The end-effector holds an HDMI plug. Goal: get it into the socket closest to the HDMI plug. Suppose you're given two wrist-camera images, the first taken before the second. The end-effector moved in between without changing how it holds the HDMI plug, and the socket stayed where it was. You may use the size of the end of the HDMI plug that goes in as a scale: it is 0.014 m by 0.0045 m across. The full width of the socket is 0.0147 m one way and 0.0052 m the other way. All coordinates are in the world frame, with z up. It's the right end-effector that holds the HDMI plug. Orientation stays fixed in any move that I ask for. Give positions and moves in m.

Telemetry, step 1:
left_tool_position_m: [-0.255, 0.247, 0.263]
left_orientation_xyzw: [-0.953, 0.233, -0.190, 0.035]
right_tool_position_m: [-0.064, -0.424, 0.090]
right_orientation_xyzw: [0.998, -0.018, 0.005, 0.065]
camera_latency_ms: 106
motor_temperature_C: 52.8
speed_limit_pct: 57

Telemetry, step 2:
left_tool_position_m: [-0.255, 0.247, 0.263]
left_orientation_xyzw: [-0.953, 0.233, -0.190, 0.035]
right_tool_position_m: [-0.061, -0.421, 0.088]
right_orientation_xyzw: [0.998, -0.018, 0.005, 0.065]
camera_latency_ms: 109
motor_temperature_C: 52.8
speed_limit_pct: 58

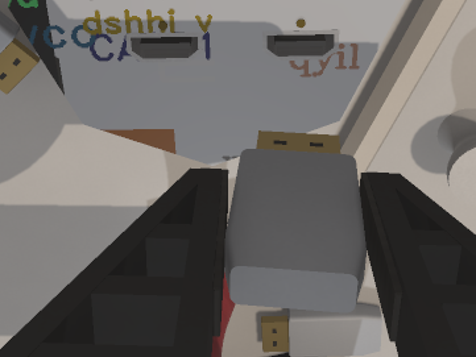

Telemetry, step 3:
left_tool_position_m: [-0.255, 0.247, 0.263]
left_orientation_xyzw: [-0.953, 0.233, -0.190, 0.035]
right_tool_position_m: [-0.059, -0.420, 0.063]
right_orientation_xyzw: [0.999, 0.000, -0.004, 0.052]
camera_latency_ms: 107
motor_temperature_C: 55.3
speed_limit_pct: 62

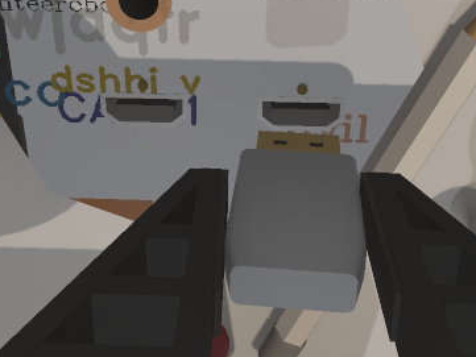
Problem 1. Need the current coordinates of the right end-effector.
[-0.059, -0.420, 0.063]

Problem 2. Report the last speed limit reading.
62%

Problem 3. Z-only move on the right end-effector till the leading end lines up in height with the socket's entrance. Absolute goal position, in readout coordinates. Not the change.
[-0.059, -0.420, 0.052]
